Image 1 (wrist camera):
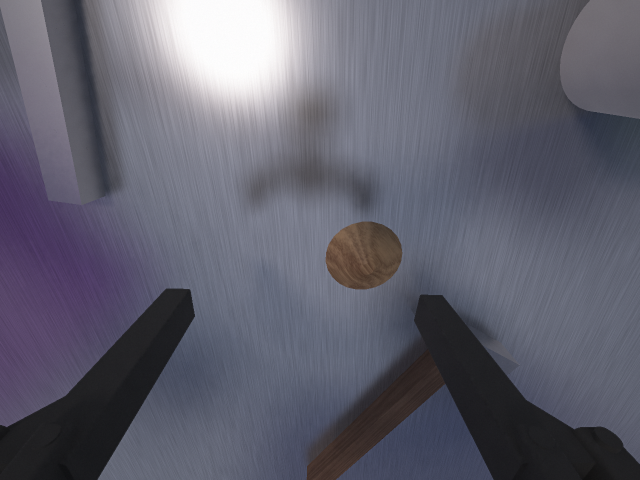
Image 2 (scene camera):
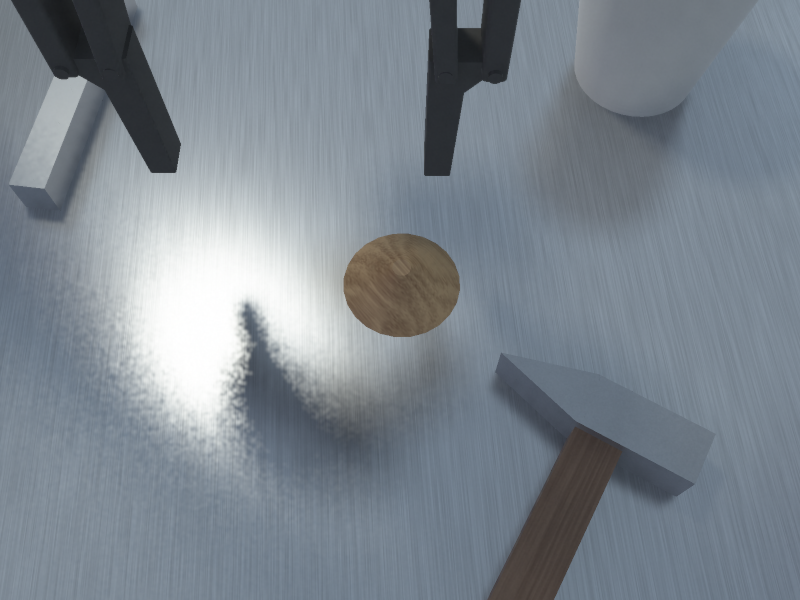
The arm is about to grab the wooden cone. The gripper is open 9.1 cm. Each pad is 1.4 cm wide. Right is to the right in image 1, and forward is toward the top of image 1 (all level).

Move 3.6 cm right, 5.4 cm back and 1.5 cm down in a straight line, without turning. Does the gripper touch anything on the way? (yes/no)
no
